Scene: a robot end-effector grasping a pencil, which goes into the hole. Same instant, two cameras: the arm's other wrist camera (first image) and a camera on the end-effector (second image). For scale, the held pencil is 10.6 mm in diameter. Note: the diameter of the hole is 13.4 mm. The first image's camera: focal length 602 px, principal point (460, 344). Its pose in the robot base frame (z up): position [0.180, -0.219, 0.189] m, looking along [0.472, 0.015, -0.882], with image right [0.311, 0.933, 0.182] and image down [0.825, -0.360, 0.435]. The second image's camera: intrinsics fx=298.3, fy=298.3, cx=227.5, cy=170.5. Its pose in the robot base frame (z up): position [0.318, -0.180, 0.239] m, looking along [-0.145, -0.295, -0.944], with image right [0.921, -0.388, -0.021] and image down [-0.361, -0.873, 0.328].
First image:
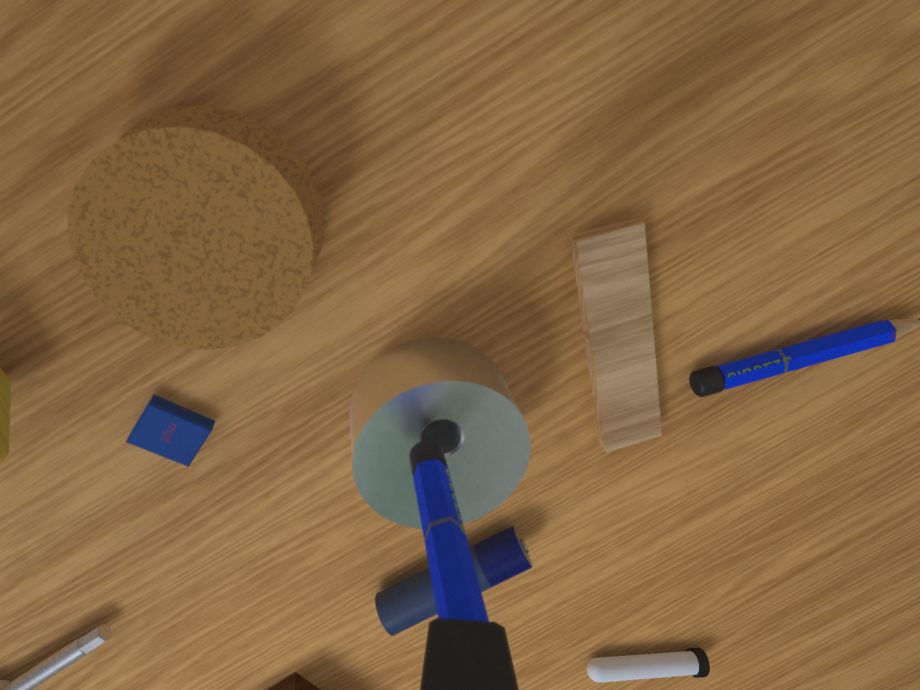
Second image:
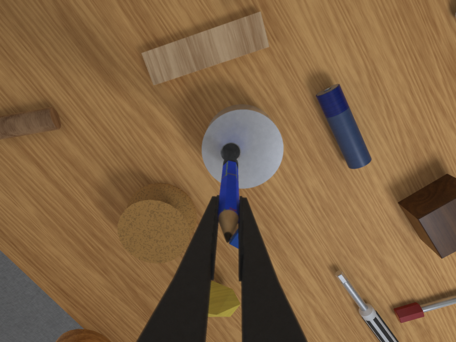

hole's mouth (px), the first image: (441, 438)
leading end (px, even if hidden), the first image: (426, 452)
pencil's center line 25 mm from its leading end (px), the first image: (438, 507)
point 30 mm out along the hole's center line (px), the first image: (458, 501)
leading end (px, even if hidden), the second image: (230, 163)
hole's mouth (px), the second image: (230, 152)
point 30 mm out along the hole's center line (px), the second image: (230, 165)
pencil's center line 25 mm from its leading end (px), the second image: (230, 175)
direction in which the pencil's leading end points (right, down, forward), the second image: [0.02, -0.33, 0.94]
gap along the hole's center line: 7 mm
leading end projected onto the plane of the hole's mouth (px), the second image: (230, 160)
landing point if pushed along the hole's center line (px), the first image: (423, 439)
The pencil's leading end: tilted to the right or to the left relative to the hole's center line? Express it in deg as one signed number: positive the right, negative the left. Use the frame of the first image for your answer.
0
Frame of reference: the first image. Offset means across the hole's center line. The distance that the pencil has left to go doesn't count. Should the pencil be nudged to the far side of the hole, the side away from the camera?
Yes
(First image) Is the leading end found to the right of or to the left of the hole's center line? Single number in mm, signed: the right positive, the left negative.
-6
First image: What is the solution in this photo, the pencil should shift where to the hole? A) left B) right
B
